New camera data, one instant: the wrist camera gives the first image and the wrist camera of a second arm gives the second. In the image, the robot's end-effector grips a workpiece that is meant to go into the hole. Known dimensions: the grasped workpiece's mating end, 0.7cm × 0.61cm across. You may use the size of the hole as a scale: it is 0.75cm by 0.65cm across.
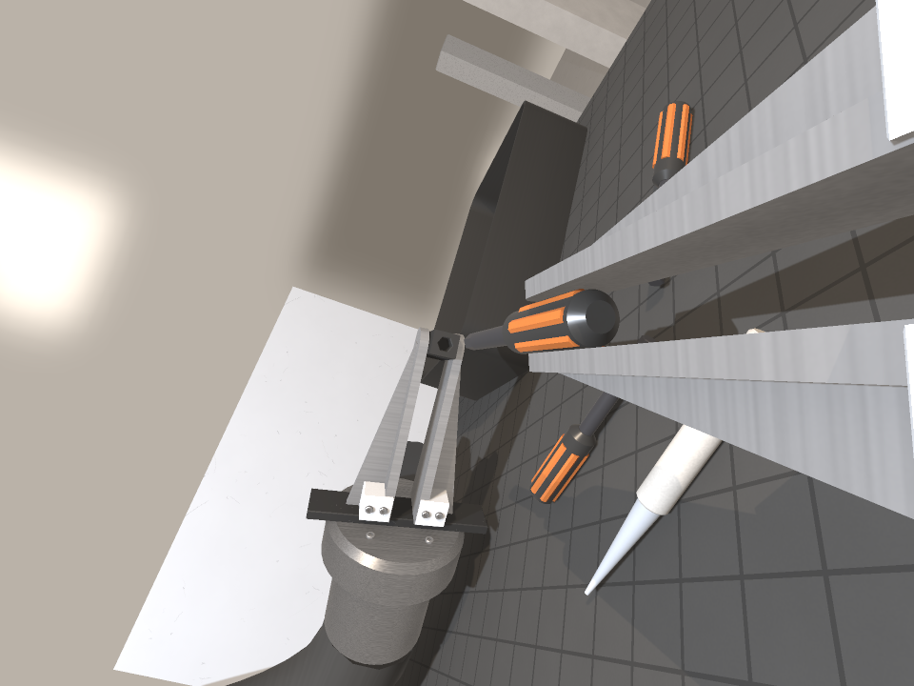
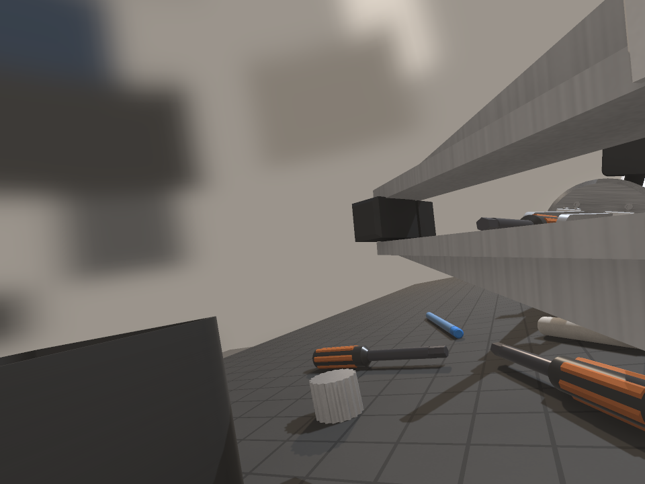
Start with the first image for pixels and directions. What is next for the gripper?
Roll the workpiece 3.4° anticlockwise, as seen from its rear end. Shift the workpiece 1 mm toward the top of the picture. Then push it straight in.
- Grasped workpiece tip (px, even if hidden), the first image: (471, 342)
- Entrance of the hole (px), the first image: (445, 344)
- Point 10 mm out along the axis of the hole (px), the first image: (450, 343)
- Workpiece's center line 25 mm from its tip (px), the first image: (490, 338)
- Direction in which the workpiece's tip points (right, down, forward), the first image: [-0.26, 0.05, 0.96]
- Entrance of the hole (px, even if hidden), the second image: (420, 222)
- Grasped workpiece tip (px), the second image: (482, 224)
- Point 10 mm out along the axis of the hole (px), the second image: (435, 222)
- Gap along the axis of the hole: 47 mm
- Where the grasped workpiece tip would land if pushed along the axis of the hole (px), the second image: (423, 221)
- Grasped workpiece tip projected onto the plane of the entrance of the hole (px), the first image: (444, 347)
